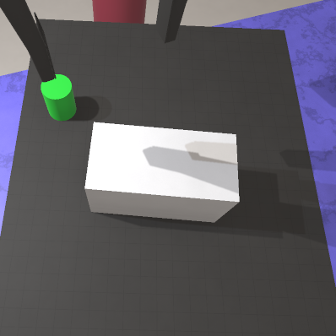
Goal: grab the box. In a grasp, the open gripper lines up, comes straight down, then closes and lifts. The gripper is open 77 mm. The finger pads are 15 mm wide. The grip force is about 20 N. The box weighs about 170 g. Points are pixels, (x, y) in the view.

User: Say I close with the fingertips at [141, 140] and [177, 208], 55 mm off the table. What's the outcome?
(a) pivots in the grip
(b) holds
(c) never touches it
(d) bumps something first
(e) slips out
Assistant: d
